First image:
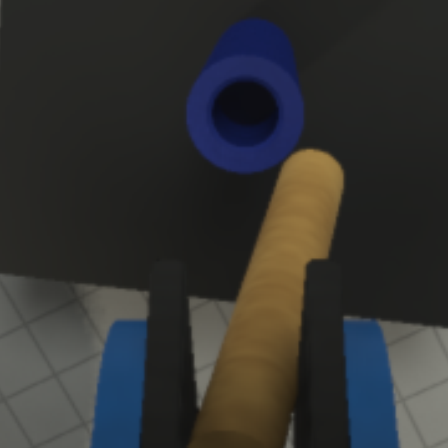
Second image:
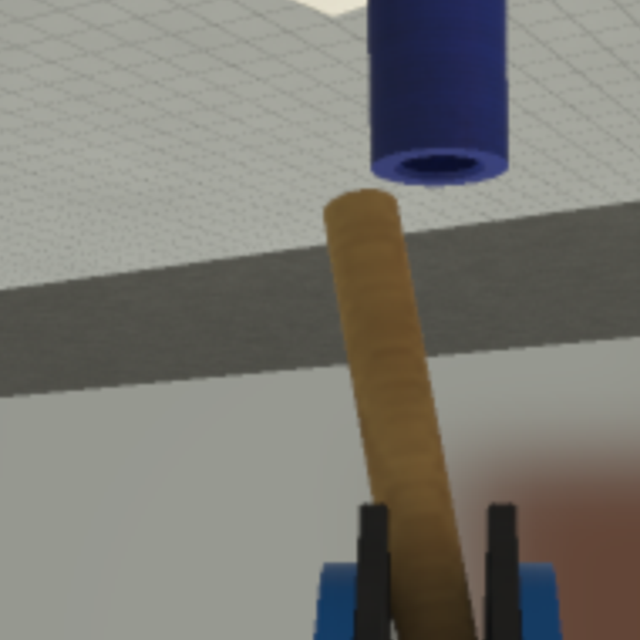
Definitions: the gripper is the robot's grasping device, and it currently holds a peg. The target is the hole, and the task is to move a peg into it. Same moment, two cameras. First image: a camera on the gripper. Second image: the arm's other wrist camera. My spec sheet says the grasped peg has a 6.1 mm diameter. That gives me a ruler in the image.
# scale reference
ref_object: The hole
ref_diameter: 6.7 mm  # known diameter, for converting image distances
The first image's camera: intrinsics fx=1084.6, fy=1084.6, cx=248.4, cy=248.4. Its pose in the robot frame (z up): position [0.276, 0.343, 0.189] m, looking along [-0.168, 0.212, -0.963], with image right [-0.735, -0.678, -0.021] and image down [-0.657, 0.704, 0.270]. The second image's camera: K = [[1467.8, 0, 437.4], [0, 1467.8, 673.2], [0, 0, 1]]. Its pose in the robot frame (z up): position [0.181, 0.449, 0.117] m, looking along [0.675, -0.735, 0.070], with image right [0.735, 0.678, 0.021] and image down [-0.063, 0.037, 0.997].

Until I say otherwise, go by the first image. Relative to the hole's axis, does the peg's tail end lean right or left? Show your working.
Tip at (312, 178)
30 mm back along its center line: (261, 361)
If it were straight, that would be at (327, 269)
The difference has a component of 65.0 px left
At about 14.16 px/mm, that's 65.0 / 14.16 = 4.6 mm
Its tail end leans asin(4.6 / 30) = 9° that way, so its tip points right
Answer: Left

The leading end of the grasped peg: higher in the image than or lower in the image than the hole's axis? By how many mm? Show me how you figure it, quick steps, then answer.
Tip at (312, 178), hole at (245, 114)
Gap along the axis ≈ 4.5 mm
Pushed straight in, it lands at (310, 169)
Its miss has a component of 54.3 px down in the image
Scale that way ≈ 9.98 px/mm
Offset = 54.3 / 9.98 = 5.4 mm
Answer: Lower, 5.4 mm

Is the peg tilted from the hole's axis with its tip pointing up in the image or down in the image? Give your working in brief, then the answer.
Tip at (312, 178)
30 mm back along its center line: (261, 361)
If it were straight, that would be at (327, 269)
The difference has a component of 98.4 px down in the image
At about 13.39 px/mm, that's 98.4 / 13.39 = 7.3 mm
Its tail end leans asin(7.3 / 30) = 14° that way, so its tip points up in the image
Answer: Up

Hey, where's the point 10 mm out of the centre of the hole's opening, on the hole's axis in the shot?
(242, 131)

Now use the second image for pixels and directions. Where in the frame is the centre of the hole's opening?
(439, 168)

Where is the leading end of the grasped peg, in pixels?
(360, 208)

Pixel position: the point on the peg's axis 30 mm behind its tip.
(423, 564)

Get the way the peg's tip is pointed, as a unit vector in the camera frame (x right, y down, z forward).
[-0.17, -0.97, 0.18]

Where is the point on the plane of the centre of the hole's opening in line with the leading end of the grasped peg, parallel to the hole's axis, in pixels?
(358, 151)

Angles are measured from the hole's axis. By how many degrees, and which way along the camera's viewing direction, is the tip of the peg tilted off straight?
15° away from the camera

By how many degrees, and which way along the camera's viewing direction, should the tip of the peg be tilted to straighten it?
15° toward the camera

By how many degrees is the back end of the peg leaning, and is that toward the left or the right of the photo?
9°, toward the right.
